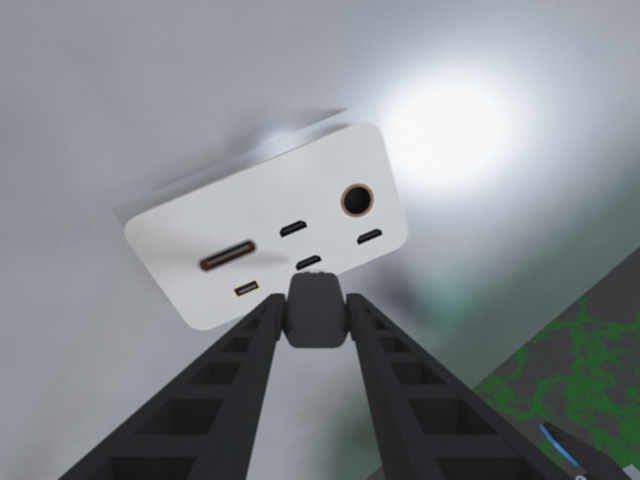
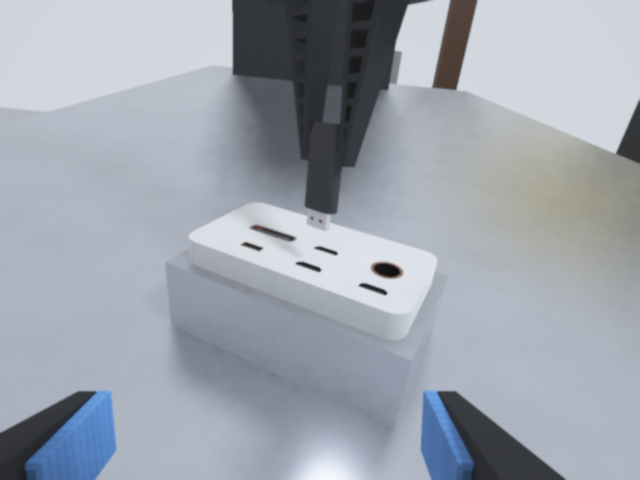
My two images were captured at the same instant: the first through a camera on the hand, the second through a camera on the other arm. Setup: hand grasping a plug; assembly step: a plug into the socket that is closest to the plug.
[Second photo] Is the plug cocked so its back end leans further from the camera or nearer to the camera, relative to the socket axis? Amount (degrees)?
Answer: further, 11 deg

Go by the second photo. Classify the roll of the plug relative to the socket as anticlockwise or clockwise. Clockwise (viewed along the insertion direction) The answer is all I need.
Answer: clockwise

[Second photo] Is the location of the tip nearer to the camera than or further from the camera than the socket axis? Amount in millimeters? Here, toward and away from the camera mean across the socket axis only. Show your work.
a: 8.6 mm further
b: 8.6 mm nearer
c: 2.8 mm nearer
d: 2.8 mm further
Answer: The second photo: tip at [318, 227], socket at [309, 266]
The first photo: tip at [314, 273], socket at [308, 262]
Let g be the gap along the axis, d the offset away from the second photo's camera, and s the offset to the right in the second photo
s ≈ 3.0 mm
In the second photo it looks 19.5 mm out along the axis: 0.86 g + 0.52 d = 19.5
In the first photo it looks 5.7 mm out along the axis: 0.44 g - 0.77 d - 0.47 s = 5.7
Solving: g = 21.0 mm, d = 2.8 mm
=> d
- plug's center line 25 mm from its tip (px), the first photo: [315, 297]
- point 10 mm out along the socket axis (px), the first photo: [310, 270]
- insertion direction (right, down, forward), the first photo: [-0.16, -0.33, 0.93]
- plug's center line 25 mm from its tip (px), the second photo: [323, 177]
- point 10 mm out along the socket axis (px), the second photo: [310, 249]
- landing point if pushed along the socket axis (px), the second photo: [315, 264]
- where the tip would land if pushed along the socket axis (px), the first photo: [308, 255]

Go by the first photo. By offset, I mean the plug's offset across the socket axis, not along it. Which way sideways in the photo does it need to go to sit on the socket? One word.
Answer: left

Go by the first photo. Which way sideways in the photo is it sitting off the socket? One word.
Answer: right
